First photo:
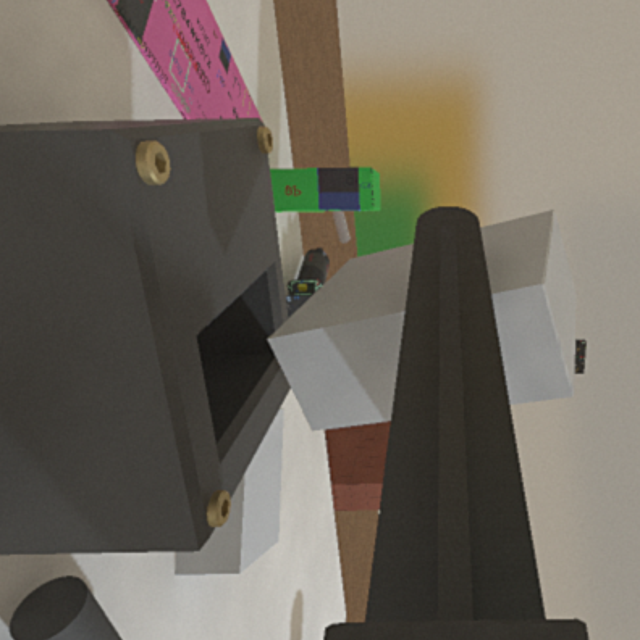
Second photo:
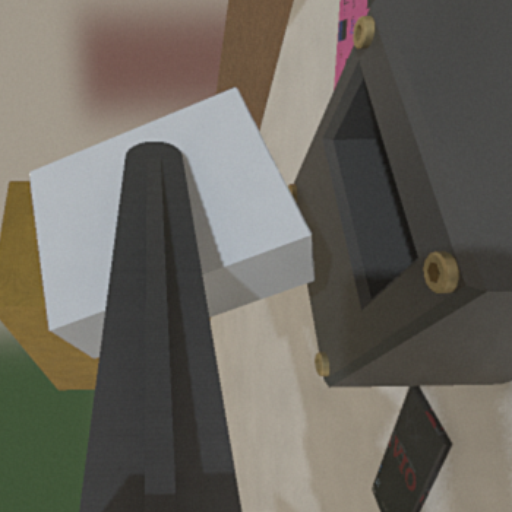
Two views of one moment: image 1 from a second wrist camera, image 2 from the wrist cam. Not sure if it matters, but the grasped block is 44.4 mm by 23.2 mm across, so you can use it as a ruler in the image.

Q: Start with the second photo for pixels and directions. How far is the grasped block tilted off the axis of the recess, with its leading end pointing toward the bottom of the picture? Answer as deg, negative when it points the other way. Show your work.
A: Leading end at [275, 181]
50 mm back along its center line: [84, 254]
If it were straight, that would be at [65, 185]
The difference has a component of 70.6 px toward the bottom of the picture
At about 4.07 px/mm, that's 70.6 / 4.07 = 17.3 mm
Its back end leans asin(17.3 / 50) = 20° that way, so its leading end points toward the top of the picture
So: -20
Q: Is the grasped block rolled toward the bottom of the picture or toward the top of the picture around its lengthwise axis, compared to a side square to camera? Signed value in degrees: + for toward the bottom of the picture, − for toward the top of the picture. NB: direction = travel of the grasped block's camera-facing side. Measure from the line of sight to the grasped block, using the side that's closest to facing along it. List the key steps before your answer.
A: Across its leading end, its midline runs from [243, 117] to [313, 259]
Square to the camera, that would run from [241, 94] to [309, 268]
So it's rolled about 33° toward the top of the picture
So: -33
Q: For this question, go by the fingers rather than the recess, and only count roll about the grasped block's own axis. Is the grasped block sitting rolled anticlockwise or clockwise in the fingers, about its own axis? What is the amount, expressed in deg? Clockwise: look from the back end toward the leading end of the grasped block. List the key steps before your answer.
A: Across its leading end, its midline runs from [243, 117] to [313, 259]
Square in the fingers, that would run from [248, 134] to [311, 243]
So it's rolled about 16° clockwise
So: Clockwise, 16 deg
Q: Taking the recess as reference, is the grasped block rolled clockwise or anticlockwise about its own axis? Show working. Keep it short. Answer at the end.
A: Across its leading end, its midline runs from [243, 117] to [313, 259]
Matched to the recess, that would run from [243, 114] to [314, 262]
So it's rolled about 4° anticlockwise
So: Anticlockwise
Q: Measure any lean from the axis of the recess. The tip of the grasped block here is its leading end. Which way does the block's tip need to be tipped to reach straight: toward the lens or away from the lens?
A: Away from the lens, by 6°.
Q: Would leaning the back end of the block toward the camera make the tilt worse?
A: No
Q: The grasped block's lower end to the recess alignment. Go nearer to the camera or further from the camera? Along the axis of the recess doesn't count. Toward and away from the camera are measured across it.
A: Nearer
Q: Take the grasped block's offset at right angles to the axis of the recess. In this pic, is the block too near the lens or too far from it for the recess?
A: Too far
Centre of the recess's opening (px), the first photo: [251, 348]
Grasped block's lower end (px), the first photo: [332, 335]
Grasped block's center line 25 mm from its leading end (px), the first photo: [425, 317]
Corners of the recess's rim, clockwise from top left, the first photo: [202, 339], [273, 270], [284, 353], [222, 450]
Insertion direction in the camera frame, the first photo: [-1.00, 0.02, 0.00]
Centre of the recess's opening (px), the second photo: [360, 185]
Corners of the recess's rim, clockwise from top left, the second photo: [357, 72], [411, 254], [362, 299], [325, 140]
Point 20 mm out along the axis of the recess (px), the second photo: [274, 187]
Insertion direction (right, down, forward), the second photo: [1.00, -0.02, 0.00]
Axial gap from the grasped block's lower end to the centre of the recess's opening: 19.0 mm
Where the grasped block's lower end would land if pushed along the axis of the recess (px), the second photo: [354, 179]
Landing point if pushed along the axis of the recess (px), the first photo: [254, 336]
